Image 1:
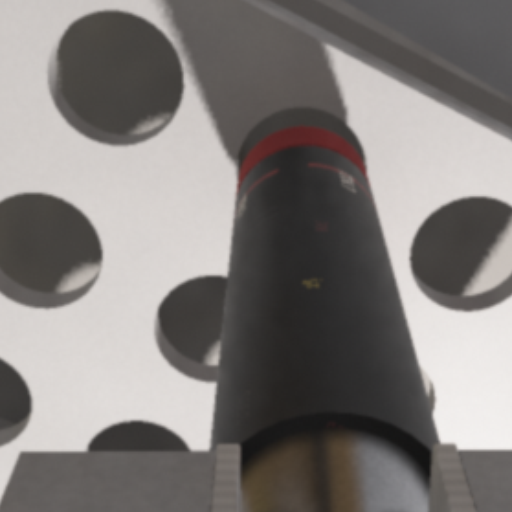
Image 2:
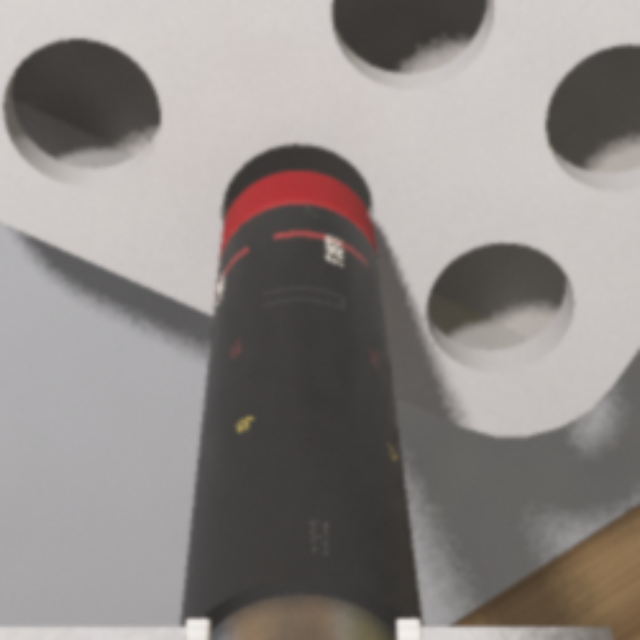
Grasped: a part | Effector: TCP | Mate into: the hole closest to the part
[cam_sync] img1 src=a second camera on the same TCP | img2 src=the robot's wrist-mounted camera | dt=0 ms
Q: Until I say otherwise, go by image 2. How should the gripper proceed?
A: It's lined up and straight, so slide it straight in.
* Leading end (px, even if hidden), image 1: (302, 188)
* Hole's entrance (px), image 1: (301, 171)
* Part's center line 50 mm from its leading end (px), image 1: (316, 362)
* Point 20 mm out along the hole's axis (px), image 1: (305, 220)
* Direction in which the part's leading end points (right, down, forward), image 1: [-0.01, -0.42, 0.91]
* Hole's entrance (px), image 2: (297, 214)
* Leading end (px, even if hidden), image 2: (298, 237)
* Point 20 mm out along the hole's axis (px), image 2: (298, 289)
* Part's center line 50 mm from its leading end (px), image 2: (300, 486)
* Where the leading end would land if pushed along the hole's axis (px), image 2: (297, 213)
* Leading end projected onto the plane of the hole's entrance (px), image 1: (301, 172)
